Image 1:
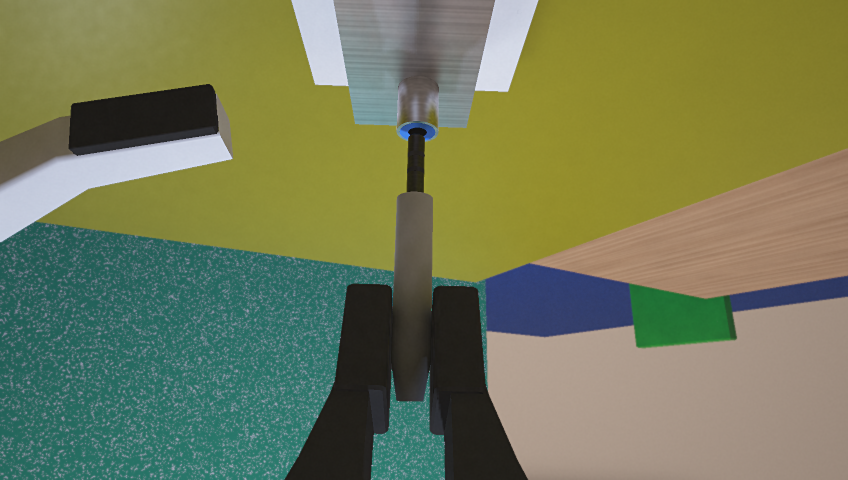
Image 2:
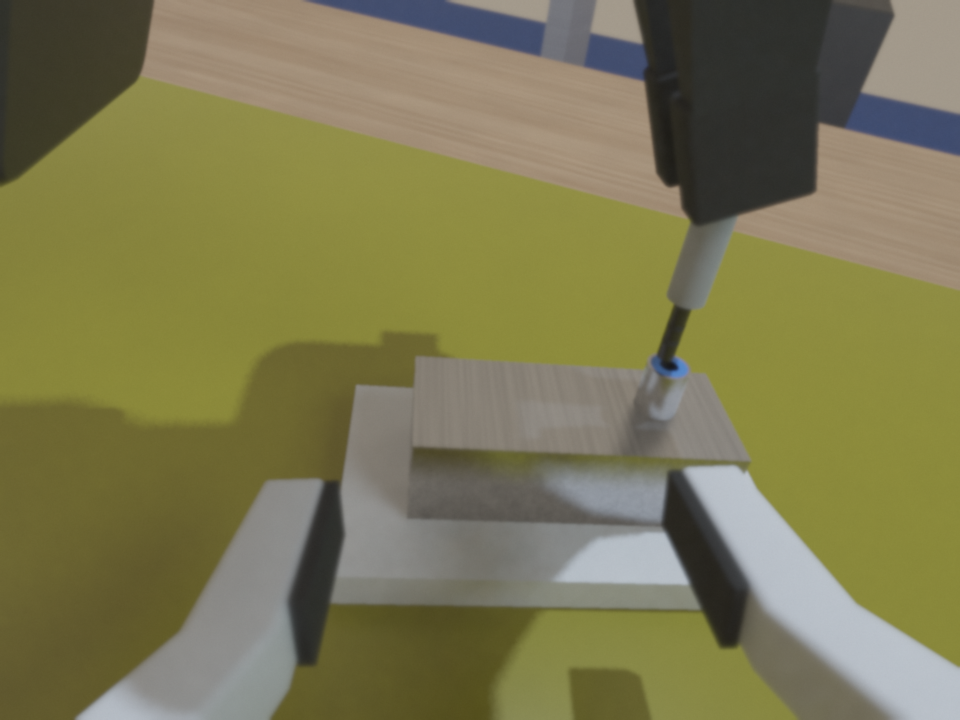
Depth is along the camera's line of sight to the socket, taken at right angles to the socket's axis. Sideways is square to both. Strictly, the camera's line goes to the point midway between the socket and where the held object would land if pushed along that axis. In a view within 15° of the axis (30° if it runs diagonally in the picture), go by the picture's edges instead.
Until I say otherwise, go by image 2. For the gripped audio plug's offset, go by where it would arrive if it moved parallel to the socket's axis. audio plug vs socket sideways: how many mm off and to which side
1.4 mm, left

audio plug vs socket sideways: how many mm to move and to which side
1.4 mm, right

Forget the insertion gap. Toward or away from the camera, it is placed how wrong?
Too much toward the camera

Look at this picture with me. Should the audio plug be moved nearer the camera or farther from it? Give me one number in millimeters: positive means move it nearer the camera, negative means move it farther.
-0.9 mm
